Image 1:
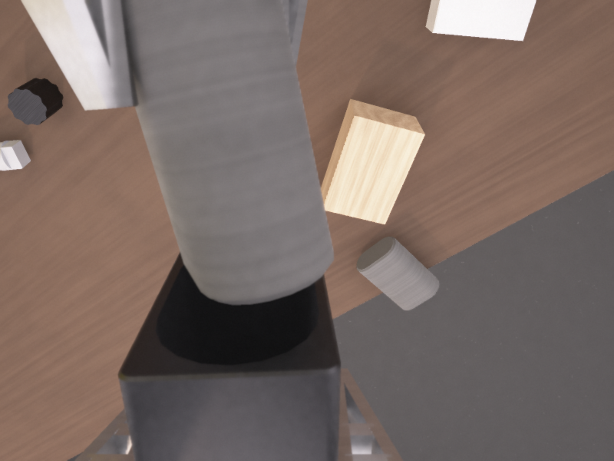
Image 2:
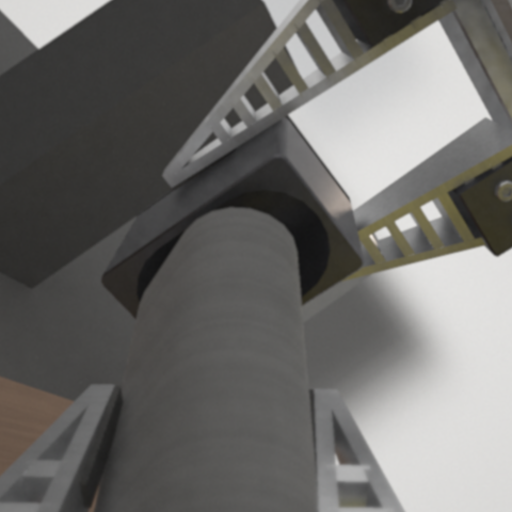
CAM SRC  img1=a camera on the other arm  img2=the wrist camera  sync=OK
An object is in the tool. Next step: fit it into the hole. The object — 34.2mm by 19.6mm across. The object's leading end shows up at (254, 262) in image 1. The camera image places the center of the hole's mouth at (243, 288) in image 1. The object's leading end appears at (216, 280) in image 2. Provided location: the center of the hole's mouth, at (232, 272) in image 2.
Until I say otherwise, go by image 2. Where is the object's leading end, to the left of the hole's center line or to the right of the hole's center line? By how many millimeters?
Left, 2.4 mm

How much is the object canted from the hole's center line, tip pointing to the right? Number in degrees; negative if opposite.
-5

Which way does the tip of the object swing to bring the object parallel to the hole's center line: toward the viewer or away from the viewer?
Away

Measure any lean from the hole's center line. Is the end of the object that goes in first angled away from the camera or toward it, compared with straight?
toward

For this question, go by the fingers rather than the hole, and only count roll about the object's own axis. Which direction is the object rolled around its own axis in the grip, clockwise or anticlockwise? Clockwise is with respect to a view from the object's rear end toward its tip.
Clockwise

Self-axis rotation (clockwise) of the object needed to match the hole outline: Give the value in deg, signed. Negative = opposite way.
22
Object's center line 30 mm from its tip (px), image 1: (202, 66)
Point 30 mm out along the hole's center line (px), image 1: (230, 91)
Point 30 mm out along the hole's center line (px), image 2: (212, 378)
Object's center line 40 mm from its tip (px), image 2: (199, 500)
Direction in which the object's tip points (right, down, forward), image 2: [-0.07, -0.56, 0.83]
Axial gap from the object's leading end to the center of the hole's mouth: 3.8 mm
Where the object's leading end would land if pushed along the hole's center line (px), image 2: (219, 270)
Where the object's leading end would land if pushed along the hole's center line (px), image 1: (255, 283)

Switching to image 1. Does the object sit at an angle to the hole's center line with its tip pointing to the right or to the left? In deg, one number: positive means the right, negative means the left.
11

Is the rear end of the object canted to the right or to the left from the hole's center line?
Left
